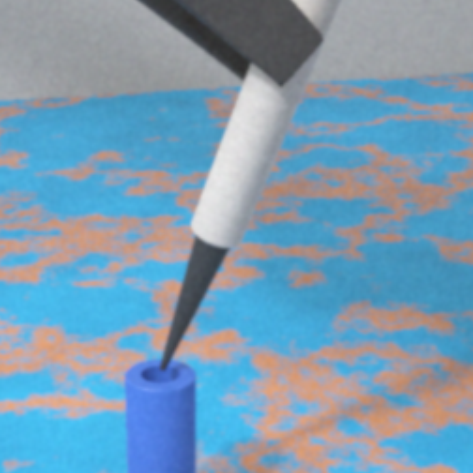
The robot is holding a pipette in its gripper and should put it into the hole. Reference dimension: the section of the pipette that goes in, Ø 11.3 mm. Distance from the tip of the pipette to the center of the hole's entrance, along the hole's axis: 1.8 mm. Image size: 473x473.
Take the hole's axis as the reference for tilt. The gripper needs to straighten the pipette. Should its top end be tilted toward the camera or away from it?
away
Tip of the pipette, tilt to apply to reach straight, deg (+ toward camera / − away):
10°
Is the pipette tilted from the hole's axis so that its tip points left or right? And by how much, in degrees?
18° left
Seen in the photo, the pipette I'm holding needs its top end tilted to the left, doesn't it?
Yes
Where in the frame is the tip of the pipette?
(162, 368)
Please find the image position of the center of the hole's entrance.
(160, 374)
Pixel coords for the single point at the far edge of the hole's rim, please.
(160, 365)
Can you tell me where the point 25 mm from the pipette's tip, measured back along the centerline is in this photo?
(187, 305)
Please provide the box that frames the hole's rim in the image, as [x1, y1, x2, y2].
[140, 365, 180, 383]
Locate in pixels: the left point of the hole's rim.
(140, 374)
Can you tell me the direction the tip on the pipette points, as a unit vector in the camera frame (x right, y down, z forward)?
[-0.26, 0.79, 0.56]
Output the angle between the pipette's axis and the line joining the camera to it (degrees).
56
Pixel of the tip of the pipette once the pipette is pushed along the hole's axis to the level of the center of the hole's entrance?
(162, 374)
